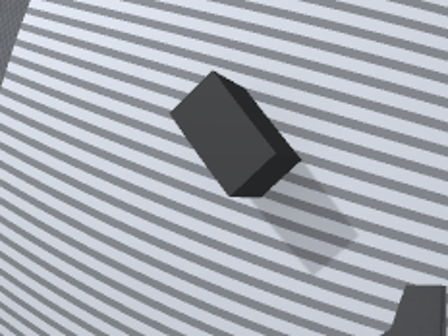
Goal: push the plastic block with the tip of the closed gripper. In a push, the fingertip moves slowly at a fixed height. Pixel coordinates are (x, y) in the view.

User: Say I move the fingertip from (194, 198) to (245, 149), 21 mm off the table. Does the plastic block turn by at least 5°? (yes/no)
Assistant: yes
